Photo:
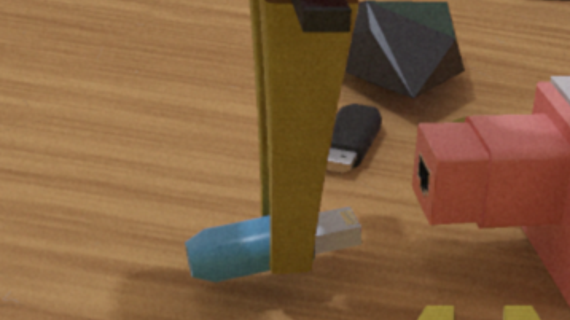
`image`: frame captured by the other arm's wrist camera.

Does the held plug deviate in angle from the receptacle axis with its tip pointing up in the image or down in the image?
up
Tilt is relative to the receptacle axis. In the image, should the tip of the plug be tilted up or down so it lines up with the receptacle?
down
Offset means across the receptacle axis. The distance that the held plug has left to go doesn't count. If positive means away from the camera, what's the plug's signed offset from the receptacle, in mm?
+6.7 mm
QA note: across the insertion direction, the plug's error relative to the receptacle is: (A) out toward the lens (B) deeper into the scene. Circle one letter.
B
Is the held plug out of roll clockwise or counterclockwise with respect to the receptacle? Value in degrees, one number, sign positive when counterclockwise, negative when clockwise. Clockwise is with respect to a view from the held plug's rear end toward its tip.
-1
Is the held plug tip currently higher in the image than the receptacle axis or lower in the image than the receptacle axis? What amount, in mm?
lower, 14.6 mm
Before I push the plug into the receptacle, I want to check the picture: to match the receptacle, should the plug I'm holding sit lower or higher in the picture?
higher
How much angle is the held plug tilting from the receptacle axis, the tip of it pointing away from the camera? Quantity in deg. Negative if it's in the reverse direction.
3
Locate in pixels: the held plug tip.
(356, 225)
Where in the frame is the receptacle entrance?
(423, 173)
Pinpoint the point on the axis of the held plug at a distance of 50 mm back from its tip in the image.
(188, 259)
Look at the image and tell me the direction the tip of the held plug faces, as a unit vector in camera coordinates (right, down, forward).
[0.92, -0.18, 0.36]
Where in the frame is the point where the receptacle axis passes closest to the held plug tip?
(358, 176)
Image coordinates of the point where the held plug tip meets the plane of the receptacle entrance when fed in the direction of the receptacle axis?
(420, 221)
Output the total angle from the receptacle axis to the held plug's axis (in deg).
9°
